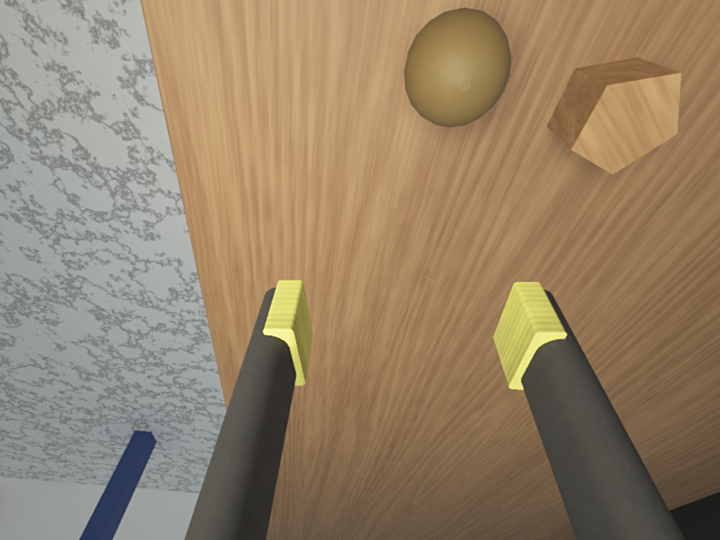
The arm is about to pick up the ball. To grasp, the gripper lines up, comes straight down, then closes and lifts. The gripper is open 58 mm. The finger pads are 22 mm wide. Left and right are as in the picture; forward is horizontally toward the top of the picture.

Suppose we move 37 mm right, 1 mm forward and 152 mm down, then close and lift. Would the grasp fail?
Yes.
